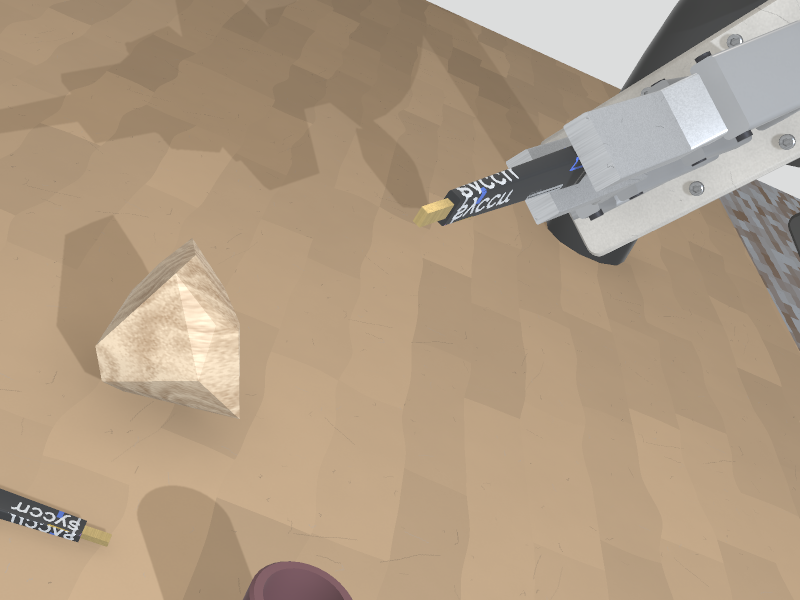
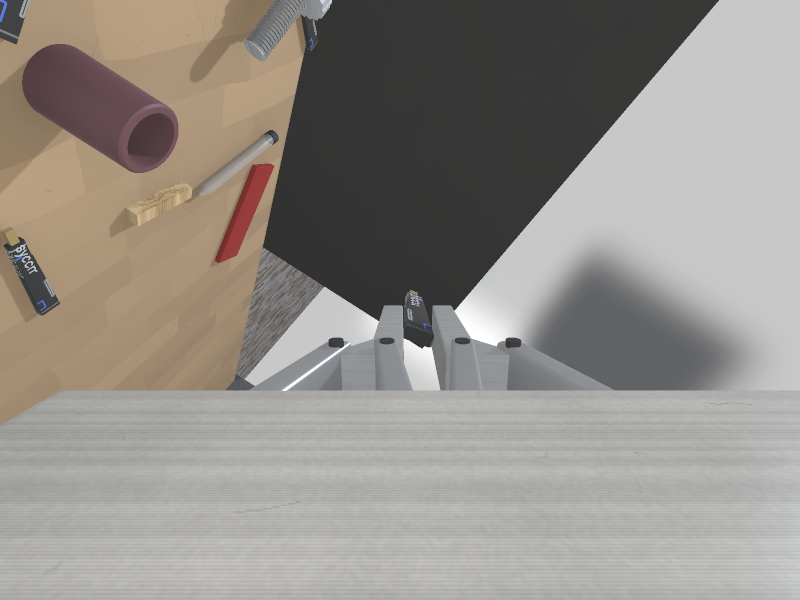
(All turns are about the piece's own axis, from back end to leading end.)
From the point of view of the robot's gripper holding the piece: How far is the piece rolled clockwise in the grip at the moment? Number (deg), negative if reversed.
21.4
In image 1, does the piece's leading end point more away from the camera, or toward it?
Toward
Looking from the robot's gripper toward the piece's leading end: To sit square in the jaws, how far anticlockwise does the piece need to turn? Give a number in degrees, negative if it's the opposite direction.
21.4
